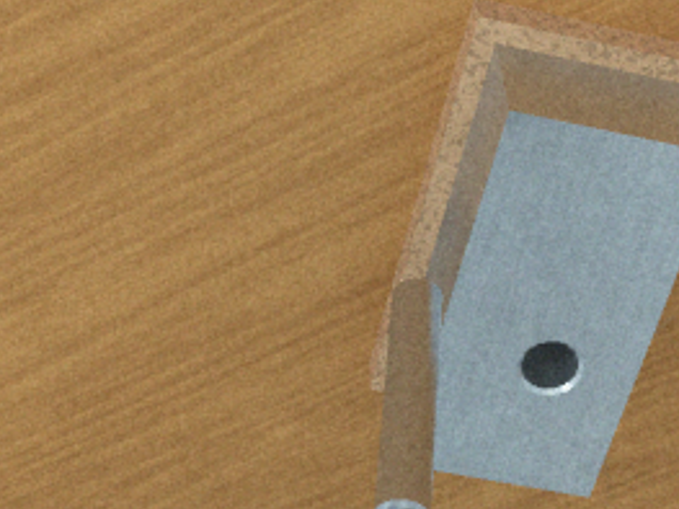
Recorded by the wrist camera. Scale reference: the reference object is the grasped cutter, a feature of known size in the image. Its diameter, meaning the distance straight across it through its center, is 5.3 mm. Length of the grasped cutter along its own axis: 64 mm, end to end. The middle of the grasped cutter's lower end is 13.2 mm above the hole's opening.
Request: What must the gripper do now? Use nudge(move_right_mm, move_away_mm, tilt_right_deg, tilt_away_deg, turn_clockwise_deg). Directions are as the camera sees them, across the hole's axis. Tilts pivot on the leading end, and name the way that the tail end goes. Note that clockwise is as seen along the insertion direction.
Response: nudge(13.6, 22.2, 7, -11, 0)
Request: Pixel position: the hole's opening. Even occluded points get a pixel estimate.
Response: (550, 368)
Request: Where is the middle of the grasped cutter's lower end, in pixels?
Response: (417, 292)
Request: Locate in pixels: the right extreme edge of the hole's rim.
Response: (579, 364)
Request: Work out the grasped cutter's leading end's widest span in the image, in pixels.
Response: 40 px
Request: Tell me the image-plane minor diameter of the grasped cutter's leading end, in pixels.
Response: 28 px
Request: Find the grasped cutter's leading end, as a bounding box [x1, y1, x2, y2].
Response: [397, 278, 437, 305]
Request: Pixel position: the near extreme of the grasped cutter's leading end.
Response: (414, 278)
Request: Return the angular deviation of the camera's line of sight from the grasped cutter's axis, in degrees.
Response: 46.1°
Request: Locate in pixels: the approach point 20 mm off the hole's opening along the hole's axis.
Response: (572, 480)
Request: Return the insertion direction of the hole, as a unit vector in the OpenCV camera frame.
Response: [-0.02, -0.46, 0.89]
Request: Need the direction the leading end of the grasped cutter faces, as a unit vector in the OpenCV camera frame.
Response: [0.06, -0.64, 0.77]
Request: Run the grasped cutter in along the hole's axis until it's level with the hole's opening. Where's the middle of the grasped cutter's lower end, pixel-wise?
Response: (413, 227)
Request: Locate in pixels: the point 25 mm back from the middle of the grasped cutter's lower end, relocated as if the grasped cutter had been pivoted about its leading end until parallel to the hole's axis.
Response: (428, 447)
